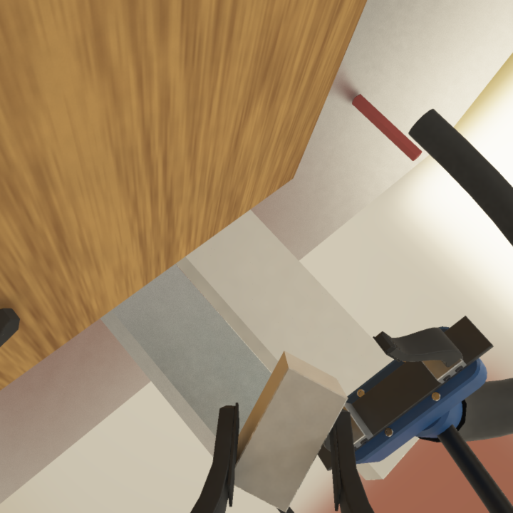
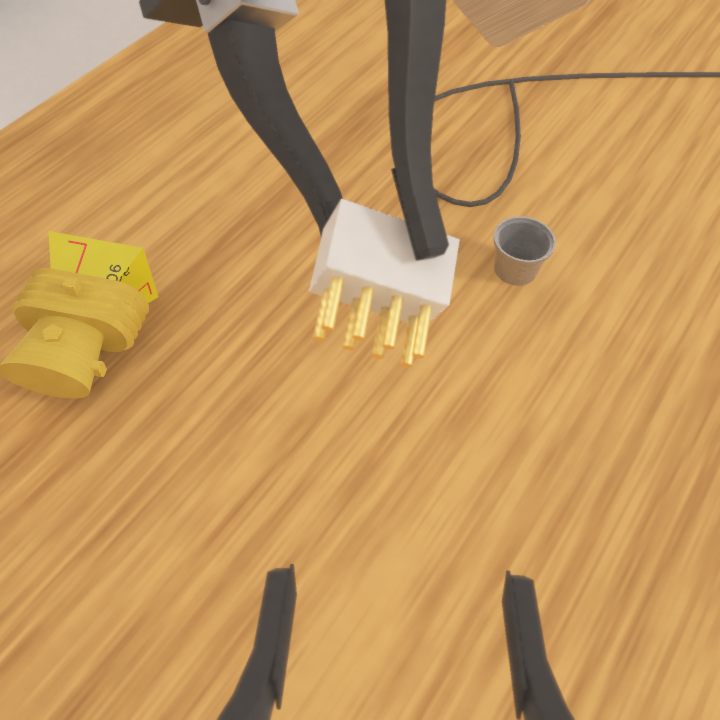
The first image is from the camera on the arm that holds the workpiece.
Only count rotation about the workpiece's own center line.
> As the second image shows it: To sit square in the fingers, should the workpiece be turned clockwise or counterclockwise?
clockwise
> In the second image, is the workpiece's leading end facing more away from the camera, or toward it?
toward
